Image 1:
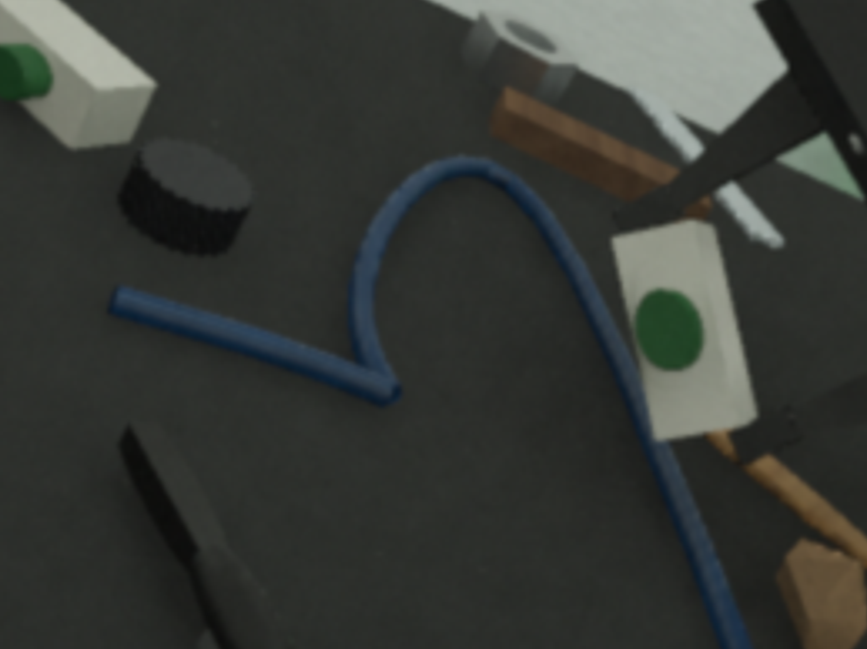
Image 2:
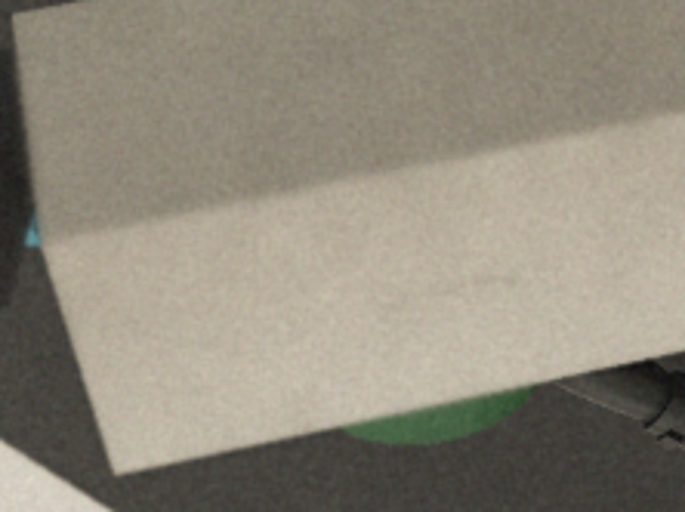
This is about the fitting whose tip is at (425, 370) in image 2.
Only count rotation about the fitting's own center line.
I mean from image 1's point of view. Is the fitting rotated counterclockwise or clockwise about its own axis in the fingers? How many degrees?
Clockwise, 15.6°
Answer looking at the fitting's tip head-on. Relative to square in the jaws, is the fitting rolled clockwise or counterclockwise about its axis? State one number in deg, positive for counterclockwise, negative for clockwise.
-15.6
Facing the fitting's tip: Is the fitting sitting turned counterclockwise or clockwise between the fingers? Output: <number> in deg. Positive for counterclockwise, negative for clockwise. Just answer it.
-15.6
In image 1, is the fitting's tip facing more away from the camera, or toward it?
Toward
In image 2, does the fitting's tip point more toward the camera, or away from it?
Away
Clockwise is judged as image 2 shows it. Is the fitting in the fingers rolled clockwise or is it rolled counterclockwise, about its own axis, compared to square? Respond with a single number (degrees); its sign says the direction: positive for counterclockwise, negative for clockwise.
15.6
